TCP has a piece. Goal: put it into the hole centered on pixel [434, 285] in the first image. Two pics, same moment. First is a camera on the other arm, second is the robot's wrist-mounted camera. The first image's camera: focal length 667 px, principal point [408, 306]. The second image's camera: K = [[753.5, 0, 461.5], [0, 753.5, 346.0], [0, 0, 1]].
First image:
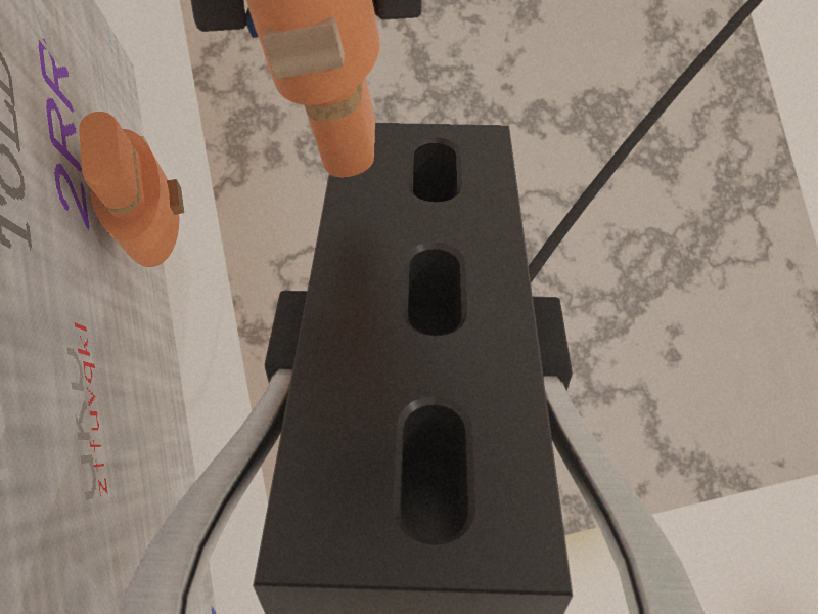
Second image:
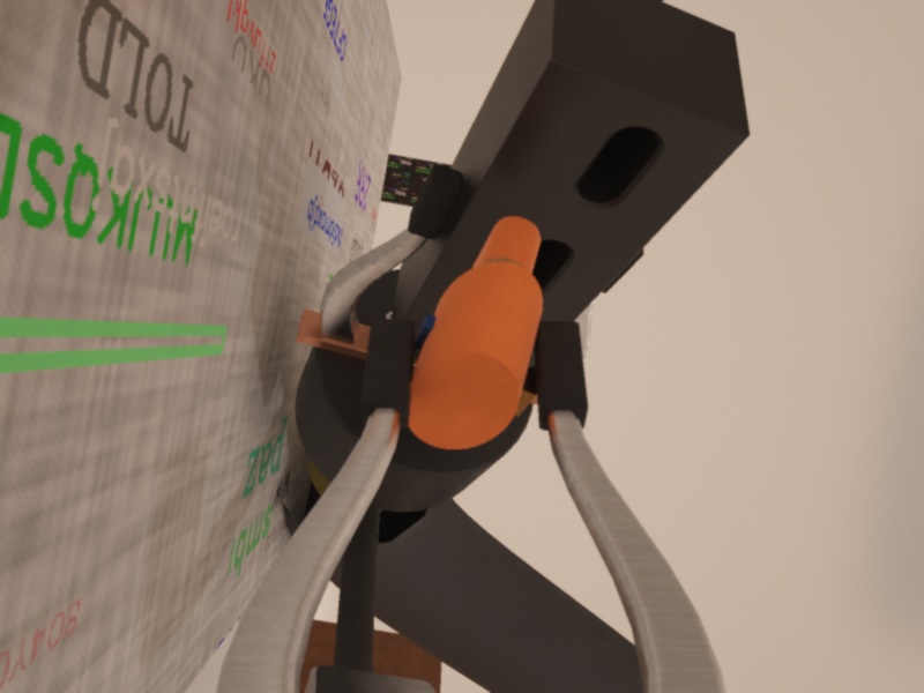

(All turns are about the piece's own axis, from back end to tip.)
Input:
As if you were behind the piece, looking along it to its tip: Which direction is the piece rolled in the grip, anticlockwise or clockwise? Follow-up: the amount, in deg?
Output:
clockwise, 18.7 degrees
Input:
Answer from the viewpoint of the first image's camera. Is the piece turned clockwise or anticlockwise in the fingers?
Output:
clockwise
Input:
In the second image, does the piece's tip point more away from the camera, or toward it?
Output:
away
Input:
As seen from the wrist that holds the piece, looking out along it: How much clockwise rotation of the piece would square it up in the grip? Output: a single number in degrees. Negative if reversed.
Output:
-18.7
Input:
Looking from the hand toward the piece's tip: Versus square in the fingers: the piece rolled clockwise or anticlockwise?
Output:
clockwise
